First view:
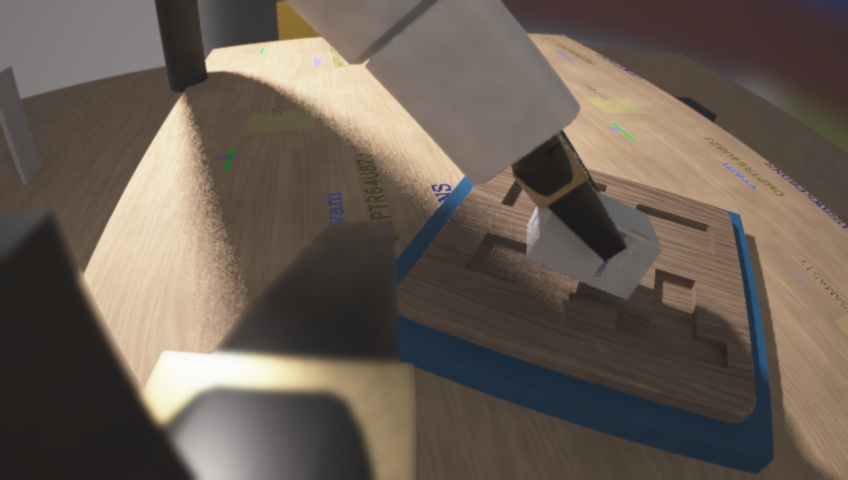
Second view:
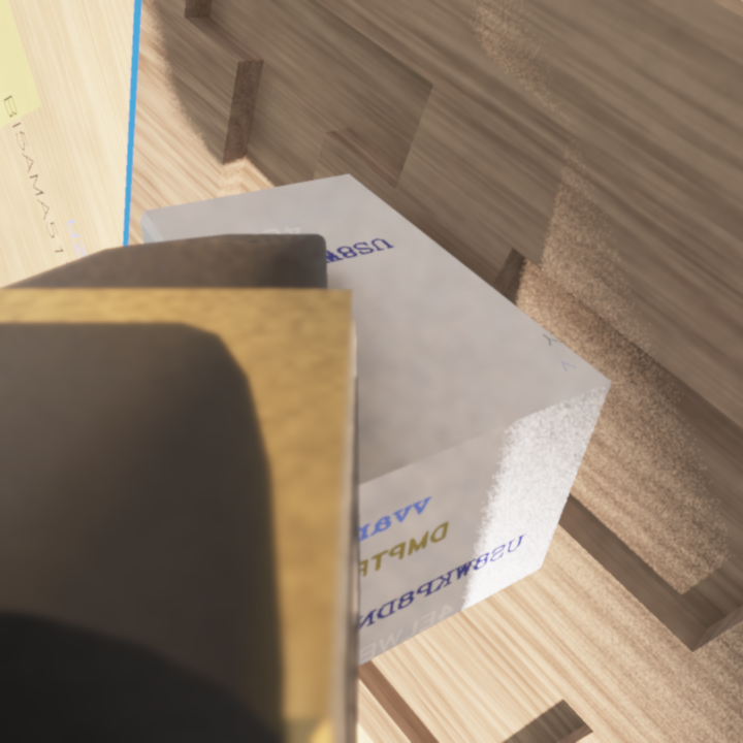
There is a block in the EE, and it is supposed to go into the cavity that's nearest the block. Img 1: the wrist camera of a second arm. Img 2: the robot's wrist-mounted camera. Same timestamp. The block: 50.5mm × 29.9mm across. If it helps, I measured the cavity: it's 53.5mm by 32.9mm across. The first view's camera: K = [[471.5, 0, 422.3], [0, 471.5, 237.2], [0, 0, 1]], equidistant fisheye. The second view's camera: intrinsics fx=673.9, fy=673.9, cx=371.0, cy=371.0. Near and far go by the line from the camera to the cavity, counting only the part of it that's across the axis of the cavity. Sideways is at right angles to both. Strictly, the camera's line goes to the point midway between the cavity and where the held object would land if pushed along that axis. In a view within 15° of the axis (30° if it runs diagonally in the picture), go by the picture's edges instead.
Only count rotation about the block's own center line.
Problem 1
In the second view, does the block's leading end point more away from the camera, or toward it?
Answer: away

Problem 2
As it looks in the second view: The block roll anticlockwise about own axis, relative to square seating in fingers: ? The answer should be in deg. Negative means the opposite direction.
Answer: -7
